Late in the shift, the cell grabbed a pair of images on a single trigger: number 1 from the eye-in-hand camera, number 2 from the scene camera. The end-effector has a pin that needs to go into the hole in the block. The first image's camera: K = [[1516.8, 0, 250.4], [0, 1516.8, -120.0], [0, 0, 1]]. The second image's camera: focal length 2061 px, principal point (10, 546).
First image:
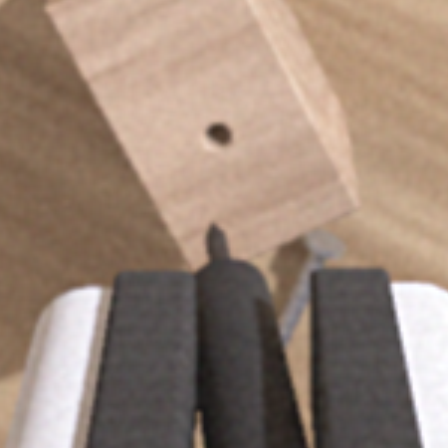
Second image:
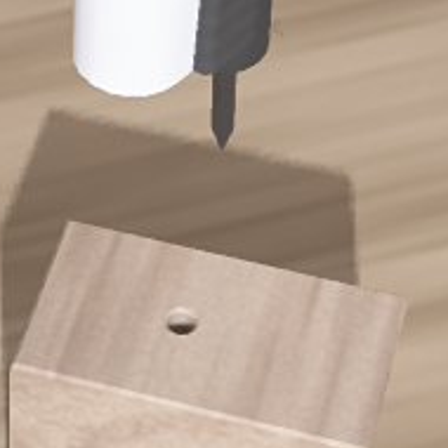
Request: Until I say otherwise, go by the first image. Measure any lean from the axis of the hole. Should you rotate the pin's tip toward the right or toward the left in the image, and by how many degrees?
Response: Toward the right, 6°
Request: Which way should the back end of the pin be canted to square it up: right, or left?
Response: It should be canted left.
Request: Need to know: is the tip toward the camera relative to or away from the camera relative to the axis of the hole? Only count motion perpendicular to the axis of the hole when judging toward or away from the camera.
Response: Toward
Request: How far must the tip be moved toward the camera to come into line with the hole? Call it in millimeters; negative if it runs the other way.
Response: -2
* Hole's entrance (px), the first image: (217, 137)
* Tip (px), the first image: (212, 223)
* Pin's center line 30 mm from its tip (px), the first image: (245, 396)
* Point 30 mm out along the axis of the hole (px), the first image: (212, 260)
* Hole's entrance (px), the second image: (181, 321)
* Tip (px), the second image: (222, 148)
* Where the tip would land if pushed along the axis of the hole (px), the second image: (198, 333)
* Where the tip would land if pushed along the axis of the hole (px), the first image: (217, 117)
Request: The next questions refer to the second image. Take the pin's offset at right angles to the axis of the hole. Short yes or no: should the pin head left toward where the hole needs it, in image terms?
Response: Yes
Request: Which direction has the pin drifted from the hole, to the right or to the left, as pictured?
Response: It has drifted to the right.
